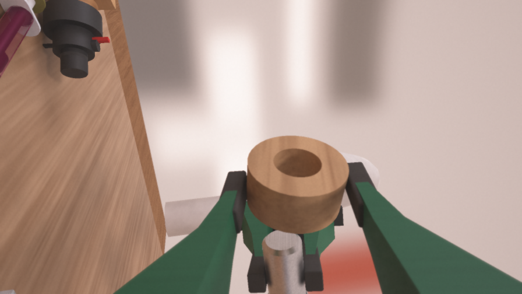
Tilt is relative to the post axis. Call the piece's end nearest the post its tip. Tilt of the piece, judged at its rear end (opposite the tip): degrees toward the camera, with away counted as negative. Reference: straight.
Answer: 13°

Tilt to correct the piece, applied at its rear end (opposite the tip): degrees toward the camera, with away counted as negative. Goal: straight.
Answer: -13°

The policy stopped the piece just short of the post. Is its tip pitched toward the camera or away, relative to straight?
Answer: Its tip is pitched away from the camera.

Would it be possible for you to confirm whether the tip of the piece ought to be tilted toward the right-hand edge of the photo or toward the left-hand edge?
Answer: It ought to be tilted toward the right-hand edge.

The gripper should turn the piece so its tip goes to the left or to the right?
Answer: So the tip goes to the right.

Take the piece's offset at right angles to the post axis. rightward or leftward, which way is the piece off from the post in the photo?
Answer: rightward
